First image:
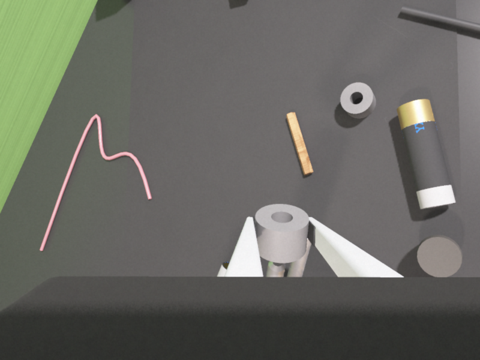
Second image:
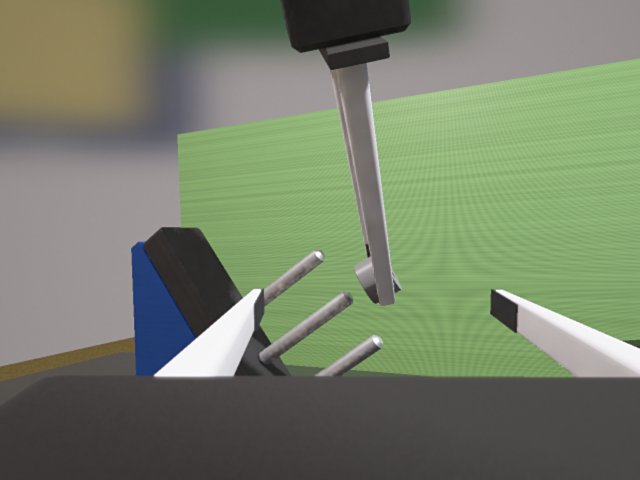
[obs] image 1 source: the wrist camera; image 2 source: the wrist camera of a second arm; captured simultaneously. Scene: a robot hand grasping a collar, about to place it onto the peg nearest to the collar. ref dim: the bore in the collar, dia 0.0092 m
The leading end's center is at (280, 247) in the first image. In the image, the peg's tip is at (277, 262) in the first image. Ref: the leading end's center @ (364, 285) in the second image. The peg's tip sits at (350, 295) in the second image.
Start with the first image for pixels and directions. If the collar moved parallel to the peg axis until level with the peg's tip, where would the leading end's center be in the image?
(277, 262)

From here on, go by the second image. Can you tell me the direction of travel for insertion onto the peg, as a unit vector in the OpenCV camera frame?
[-0.75, 0.59, 0.31]

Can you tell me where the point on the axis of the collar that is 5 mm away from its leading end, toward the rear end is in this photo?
(373, 280)

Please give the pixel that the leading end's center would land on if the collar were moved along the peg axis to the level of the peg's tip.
(350, 295)

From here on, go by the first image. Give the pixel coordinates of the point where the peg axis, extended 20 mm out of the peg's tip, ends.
(284, 230)

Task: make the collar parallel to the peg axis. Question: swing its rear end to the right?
Yes

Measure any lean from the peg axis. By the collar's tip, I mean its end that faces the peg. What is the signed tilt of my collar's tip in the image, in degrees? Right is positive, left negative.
7°

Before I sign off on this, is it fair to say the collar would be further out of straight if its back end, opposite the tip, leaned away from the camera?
Yes

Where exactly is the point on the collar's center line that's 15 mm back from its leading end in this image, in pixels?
(281, 218)

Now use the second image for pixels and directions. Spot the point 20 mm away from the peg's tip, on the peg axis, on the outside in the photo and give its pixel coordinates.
(380, 273)

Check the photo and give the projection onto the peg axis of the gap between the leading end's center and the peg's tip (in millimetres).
9.6 mm
